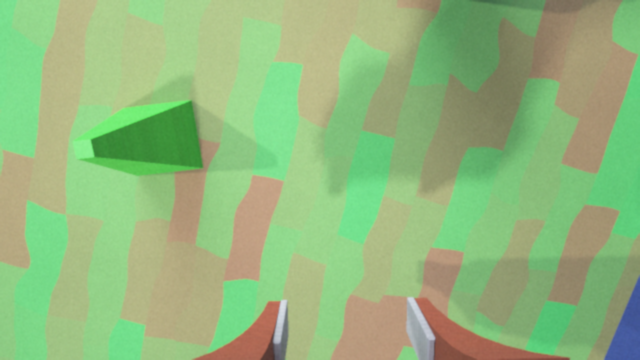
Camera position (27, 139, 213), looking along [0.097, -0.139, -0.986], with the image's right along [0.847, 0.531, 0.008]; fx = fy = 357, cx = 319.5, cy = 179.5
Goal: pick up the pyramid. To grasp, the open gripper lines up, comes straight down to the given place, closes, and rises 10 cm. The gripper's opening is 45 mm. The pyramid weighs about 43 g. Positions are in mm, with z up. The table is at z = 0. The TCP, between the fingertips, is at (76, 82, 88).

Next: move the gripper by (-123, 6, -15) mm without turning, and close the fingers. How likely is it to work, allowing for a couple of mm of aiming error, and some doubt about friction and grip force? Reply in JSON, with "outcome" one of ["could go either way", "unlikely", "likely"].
{"outcome": "unlikely"}

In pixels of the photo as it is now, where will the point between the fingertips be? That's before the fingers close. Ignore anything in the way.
(83, 126)

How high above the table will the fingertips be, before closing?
73 mm
